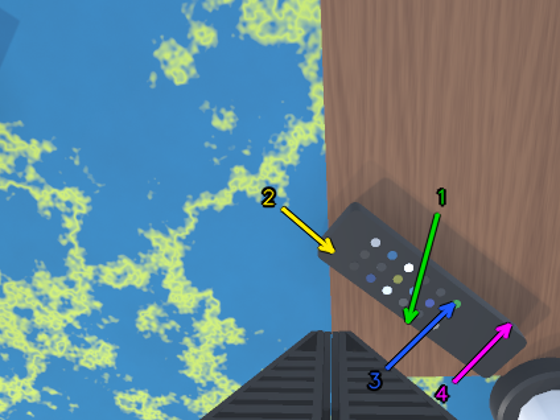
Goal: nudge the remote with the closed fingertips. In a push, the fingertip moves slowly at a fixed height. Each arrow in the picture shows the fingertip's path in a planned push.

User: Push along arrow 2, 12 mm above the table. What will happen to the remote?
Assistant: It slides along with almost no turn.
